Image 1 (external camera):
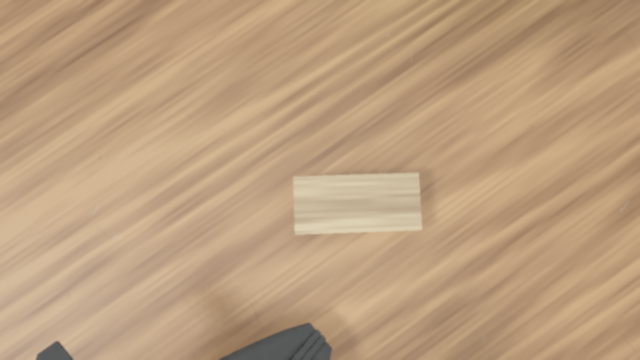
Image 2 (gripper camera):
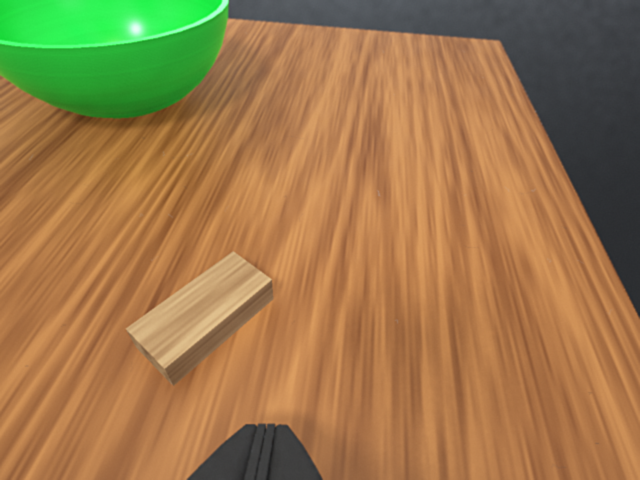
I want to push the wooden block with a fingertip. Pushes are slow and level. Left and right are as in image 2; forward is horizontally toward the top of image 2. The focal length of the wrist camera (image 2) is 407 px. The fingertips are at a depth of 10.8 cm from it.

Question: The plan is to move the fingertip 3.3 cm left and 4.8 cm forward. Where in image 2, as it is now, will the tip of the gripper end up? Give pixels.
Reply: (182, 299)

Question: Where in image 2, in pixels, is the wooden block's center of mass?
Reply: (205, 312)

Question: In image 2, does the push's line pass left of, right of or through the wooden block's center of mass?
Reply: Left of it

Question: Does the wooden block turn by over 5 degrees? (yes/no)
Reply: yes
